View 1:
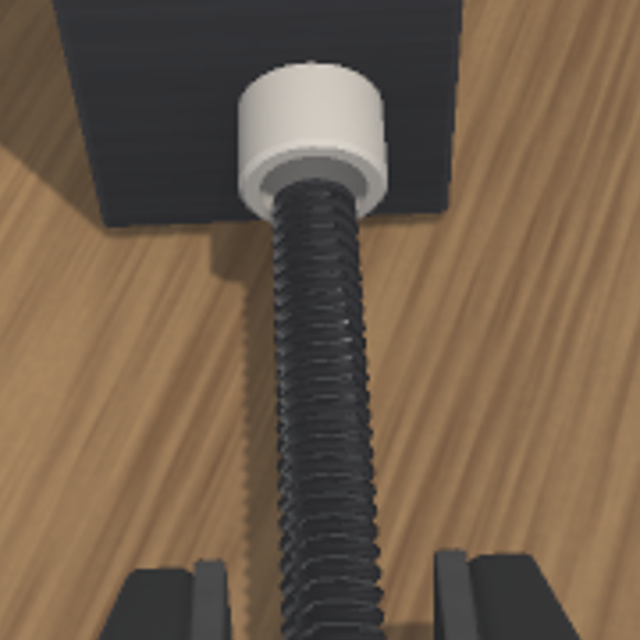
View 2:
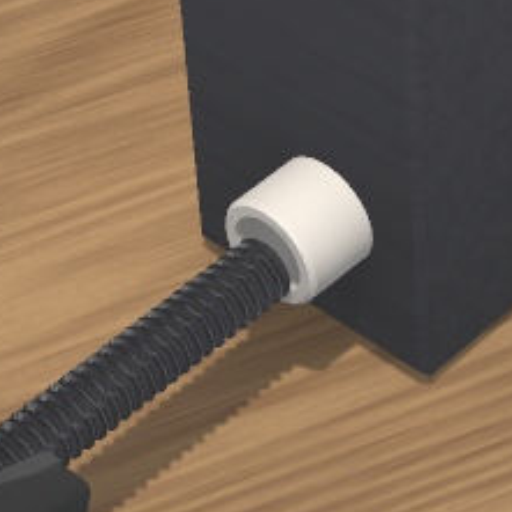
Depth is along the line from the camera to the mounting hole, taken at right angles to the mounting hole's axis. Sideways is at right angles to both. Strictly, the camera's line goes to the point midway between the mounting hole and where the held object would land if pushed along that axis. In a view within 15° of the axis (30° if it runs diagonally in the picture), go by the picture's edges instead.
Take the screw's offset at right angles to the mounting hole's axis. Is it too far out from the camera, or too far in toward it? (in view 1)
Too far out from the camera, 1.2 mm.
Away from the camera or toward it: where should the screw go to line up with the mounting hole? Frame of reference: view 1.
Toward it
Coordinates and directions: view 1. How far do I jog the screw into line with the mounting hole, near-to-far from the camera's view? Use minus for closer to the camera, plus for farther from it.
-1.2 mm
